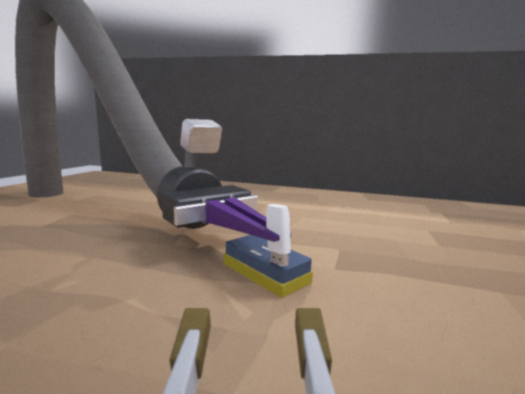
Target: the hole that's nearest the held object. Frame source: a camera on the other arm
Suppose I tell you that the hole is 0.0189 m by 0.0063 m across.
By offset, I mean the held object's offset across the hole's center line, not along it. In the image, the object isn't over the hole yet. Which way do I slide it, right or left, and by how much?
Left, 2.6 mm
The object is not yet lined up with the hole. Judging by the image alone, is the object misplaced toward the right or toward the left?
Toward the right
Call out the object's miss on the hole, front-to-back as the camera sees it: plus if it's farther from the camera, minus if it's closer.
-6.6 mm
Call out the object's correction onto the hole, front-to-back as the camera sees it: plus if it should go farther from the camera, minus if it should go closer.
+6.6 mm
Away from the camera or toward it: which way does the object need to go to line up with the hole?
away
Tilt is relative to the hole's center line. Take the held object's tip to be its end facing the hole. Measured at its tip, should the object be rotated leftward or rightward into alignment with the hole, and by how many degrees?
Leftward, 5°
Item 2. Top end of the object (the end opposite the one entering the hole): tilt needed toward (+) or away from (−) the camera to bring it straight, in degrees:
5°
